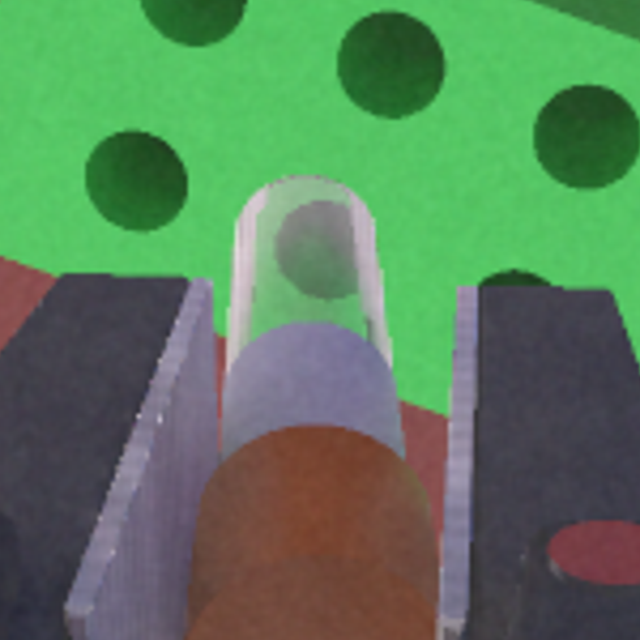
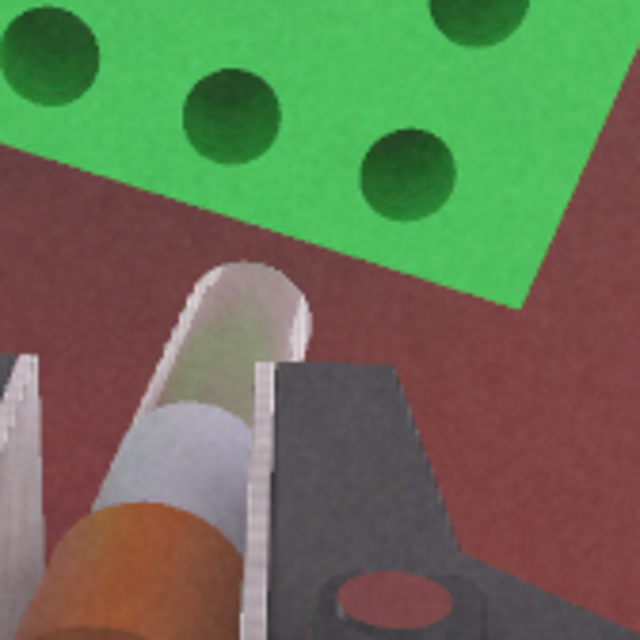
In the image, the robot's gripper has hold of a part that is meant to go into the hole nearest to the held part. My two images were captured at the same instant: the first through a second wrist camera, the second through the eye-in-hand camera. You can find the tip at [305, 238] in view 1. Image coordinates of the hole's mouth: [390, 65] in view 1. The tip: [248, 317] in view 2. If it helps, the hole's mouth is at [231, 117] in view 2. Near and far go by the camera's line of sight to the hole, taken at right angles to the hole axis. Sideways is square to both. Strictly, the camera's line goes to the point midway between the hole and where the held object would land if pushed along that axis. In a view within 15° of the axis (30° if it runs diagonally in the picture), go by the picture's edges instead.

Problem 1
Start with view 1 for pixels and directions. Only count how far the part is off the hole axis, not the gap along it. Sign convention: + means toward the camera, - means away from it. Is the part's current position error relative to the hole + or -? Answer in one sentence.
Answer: The error is +.
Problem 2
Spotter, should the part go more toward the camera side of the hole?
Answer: No
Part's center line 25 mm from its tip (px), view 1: [309, 380]
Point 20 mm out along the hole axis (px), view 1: [364, 120]
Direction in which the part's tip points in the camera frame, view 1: [-0.07, -0.41, 0.91]
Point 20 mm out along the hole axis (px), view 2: [237, 174]
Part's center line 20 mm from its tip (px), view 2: [211, 421]
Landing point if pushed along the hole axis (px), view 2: [230, 125]
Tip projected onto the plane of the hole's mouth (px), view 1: [392, 56]
